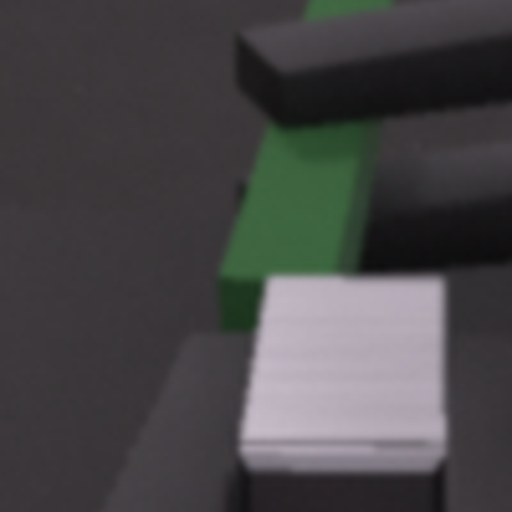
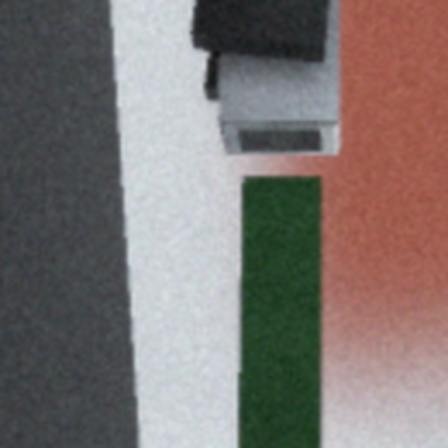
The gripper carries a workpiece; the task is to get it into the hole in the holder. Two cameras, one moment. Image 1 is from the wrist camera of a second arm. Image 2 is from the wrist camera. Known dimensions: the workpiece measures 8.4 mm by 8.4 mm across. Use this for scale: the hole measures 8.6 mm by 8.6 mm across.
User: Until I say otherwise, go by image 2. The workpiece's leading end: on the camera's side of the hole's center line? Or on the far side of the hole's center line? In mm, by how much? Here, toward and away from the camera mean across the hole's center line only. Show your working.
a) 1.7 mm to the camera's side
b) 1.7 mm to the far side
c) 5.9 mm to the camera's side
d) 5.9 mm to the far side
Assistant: Image 2: leading end at [283, 187], hole at [280, 140]
Image 1: leading end at [276, 333], hole at [355, 358]
Let g be the gap along the axis, d the offset away from image 2's camera, and s the offset to the right in image 2
s ≈ 0.4 mm
In image 2 it looks 5.0 mm out along the axis: 0.96 g + 0.27 d = 5.0
In image 1 it looks -5.9 mm across the axis (right is positive): -0.99 d - 0.1 s = -5.9
Solving: g = 3.5 mm, d = 5.9 mm
=> d

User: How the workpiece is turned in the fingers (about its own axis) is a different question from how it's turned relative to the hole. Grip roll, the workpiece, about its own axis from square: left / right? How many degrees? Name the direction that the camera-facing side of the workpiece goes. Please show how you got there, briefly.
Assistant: Across its leading end, its midline runs from [244, 187] to [322, 187]
Square in the fingers, that would run from [244, 187] to [322, 187]
So it's rolled about 0°
=> 0 deg

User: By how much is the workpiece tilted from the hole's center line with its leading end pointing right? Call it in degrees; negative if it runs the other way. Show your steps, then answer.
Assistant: Leading end at [283, 187]
20 mm back along its center line: [281, 375]
If it were straight, that would be at [280, 376]
The difference has a component of 1.2 px right
At about 9.73 px/mm, that's 1.2 / 9.73 = 0.1 mm
Its rear end leans asin(0.1 / 20) = 0° that way
=> 0
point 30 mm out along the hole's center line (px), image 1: [366, 203]
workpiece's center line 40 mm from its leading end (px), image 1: [324, 143]
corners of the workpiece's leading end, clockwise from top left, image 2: [242, 175], [321, 175], [322, 198], [246, 198]
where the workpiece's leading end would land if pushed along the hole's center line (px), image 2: [283, 155]
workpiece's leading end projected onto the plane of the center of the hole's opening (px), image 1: [273, 354]
